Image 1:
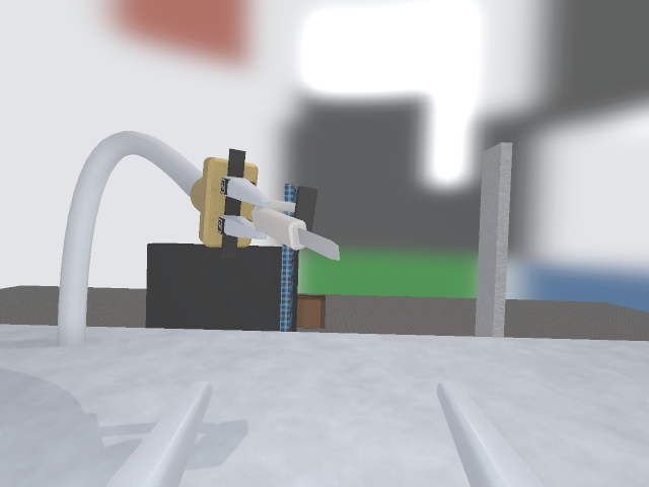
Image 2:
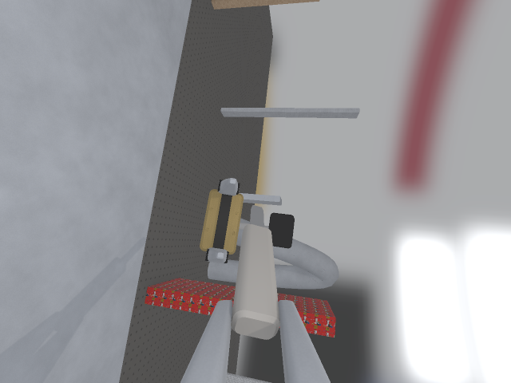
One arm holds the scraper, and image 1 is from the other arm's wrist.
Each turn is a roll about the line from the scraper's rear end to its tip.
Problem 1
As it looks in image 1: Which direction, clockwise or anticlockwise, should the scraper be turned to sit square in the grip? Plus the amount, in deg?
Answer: clockwise, 16°
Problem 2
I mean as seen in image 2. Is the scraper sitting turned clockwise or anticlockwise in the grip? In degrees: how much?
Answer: clockwise, 16°
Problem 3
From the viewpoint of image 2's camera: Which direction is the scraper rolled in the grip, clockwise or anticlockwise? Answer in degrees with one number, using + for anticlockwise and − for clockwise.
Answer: -16
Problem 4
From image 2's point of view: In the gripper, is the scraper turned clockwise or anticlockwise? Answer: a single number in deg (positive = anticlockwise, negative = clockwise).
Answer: -16
